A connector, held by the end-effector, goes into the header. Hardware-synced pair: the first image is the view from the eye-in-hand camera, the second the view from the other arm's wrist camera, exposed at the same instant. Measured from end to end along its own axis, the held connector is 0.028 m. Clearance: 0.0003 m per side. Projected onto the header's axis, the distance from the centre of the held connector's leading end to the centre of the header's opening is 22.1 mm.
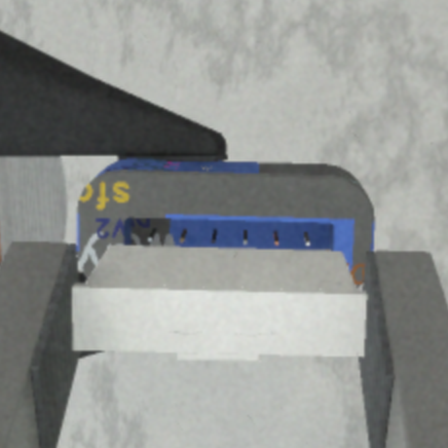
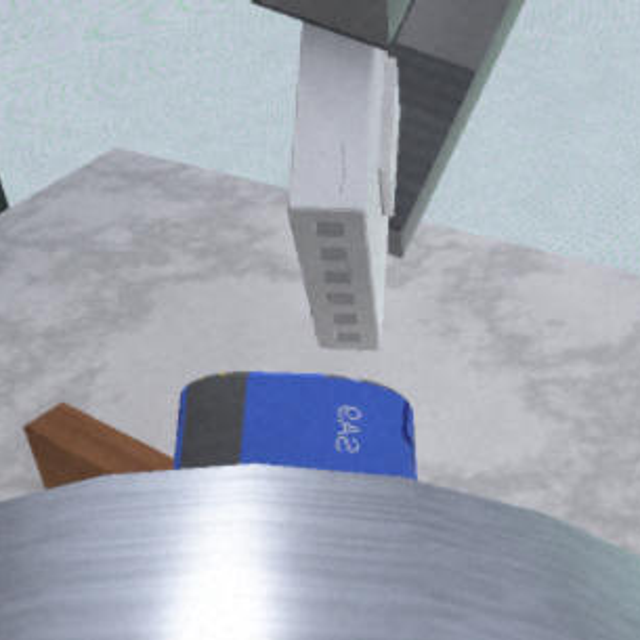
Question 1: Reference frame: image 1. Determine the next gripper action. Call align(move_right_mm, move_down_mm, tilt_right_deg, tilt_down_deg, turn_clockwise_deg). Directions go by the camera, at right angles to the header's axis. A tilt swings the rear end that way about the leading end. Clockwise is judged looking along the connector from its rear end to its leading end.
align(0.0, 0.0, 0, 0, 0)
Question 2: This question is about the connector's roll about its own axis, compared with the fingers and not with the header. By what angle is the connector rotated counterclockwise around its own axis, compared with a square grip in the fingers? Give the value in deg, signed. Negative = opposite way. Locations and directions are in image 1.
0
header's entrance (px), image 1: (229,243)
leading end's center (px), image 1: (225,272)
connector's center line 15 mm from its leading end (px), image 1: (222,297)
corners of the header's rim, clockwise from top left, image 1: (123,217), (334,222), (332,269), (123,264)
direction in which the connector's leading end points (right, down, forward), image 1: [-0.02, -0.19, 0.98]
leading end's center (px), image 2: (338,288)
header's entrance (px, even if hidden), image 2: (326,462)
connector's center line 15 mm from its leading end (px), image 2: (346,176)
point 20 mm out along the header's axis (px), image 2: (337,304)
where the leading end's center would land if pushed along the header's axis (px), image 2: (326,462)
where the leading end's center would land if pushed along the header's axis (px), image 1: (229,243)
